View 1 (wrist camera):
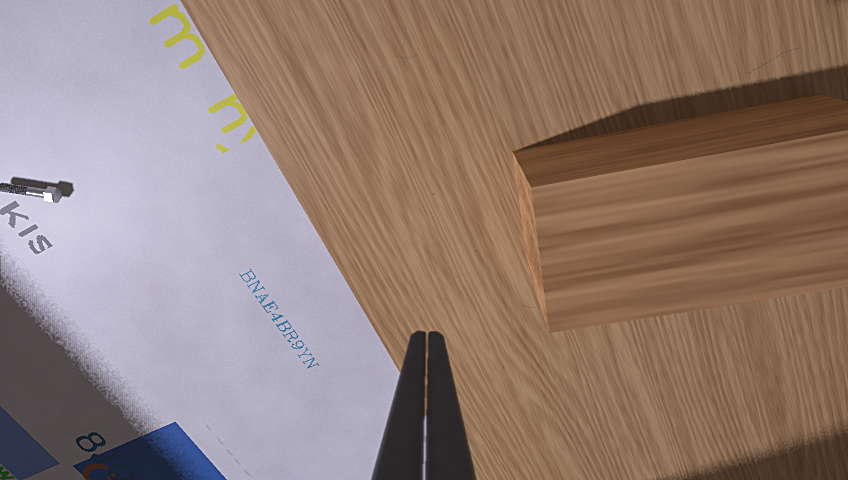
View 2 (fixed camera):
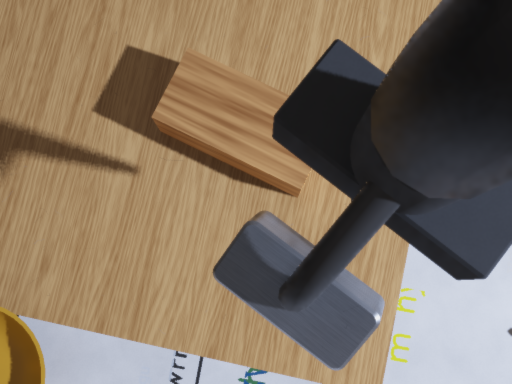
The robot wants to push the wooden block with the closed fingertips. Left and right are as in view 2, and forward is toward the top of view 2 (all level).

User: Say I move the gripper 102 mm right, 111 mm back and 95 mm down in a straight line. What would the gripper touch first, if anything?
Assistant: Nothing
